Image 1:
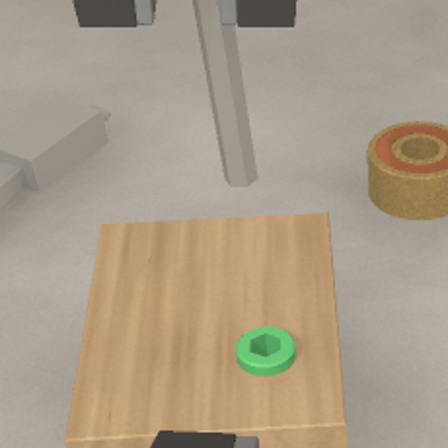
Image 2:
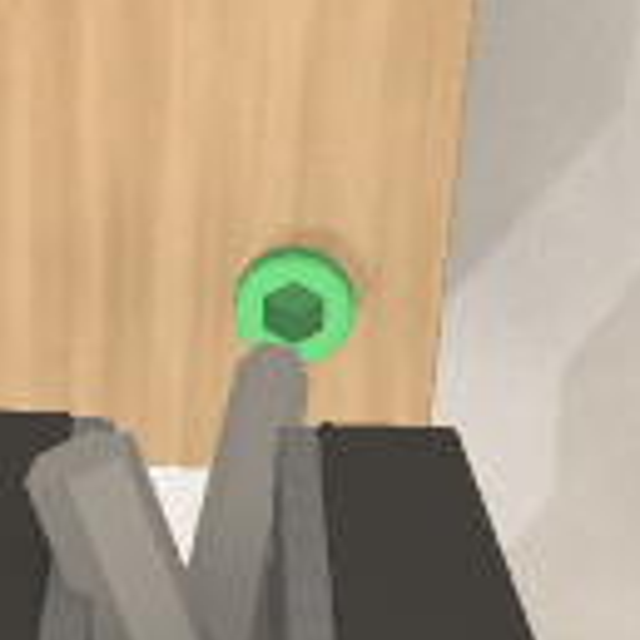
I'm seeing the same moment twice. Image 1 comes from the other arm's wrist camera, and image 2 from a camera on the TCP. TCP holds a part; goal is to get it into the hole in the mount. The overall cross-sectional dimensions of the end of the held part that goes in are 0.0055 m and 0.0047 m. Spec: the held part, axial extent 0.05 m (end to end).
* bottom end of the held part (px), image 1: (241, 180)
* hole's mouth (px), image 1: (265, 345)
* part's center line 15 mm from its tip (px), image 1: (226, 92)
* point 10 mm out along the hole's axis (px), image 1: (260, 301)
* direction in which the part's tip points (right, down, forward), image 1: [0.07, 0.71, 0.71]
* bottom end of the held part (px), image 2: (273, 371)
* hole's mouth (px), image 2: (293, 313)
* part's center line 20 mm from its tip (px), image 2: (249, 497)
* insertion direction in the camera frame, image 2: [0.06, -0.46, 0.88]
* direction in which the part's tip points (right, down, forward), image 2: [0.11, -0.41, 0.90]
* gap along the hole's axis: 28.6 mm
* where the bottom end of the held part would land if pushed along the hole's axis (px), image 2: (282, 225)
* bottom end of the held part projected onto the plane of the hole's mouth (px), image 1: (256, 315)

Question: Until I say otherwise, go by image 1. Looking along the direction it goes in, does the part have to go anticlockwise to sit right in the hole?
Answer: No

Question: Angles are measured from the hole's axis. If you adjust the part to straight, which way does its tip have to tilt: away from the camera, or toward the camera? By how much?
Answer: Away from the camera, 3 degrees

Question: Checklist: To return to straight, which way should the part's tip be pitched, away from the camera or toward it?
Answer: The tip should be pitched 3° away from the camera.

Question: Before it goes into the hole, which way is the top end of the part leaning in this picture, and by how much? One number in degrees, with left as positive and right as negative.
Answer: 3°

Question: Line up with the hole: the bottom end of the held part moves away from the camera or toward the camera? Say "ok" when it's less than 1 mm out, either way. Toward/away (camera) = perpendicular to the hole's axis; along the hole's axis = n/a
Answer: toward

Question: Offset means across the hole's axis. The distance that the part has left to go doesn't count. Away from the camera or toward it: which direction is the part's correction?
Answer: Toward the camera.

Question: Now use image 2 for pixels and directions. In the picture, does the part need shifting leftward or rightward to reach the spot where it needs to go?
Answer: It needs shifting rightward.
